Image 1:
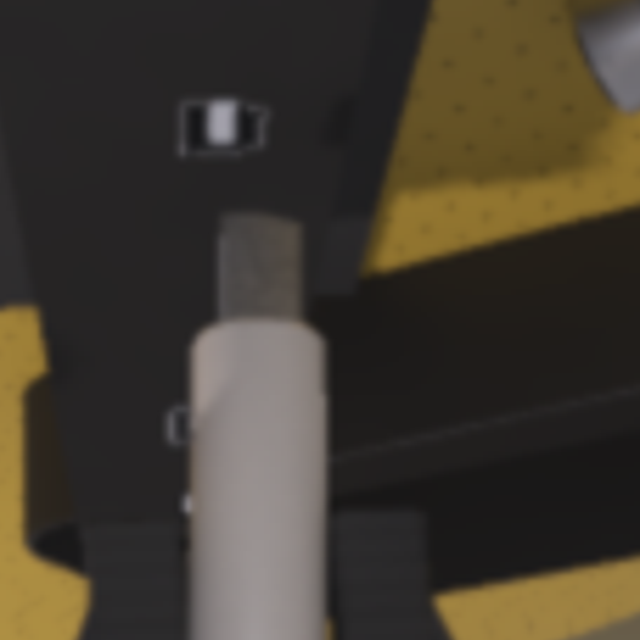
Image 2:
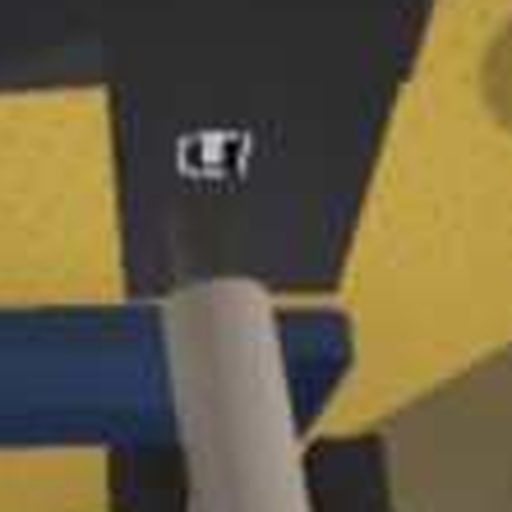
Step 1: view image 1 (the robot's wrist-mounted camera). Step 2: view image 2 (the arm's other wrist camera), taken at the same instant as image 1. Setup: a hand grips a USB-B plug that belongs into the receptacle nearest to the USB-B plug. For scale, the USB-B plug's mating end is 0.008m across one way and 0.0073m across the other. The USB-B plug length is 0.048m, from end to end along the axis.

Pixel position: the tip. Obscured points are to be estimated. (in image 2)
[198, 216]

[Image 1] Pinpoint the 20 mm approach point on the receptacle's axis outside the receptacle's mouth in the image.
[240, 301]

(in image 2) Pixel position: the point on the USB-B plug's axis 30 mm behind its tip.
[239, 449]

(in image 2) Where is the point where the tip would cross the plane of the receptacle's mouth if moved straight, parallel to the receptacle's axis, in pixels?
[192, 142]

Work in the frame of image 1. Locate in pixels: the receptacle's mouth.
[222, 128]

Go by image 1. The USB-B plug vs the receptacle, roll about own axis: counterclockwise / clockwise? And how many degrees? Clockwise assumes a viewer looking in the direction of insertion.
Can't tell exactly from this view: somewhere between 17° clockwise and 11° counterclockwise. A closer look or another angle would help.

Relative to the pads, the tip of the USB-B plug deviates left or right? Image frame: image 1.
Right

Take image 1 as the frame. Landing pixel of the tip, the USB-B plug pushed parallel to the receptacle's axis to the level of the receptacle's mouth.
[248, 144]

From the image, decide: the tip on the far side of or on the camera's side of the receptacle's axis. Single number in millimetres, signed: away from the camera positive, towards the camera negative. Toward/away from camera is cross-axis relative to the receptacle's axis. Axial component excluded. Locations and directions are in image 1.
3

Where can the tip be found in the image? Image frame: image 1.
[258, 234]

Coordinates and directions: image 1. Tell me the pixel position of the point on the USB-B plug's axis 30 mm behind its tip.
[257, 528]

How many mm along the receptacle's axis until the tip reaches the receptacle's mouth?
11 mm

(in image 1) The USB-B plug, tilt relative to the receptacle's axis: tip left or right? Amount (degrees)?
Right, 5°

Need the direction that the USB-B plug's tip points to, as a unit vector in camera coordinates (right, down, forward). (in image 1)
[0.04, -0.97, 0.25]

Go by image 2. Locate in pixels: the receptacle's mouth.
[212, 154]
